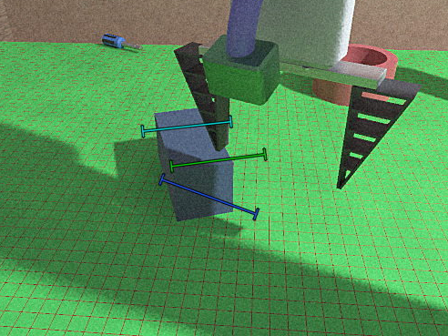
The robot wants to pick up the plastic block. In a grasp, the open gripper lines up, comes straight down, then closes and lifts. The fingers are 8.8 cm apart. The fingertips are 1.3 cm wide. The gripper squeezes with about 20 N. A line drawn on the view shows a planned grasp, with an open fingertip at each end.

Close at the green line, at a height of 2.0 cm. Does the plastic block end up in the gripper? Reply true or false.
false
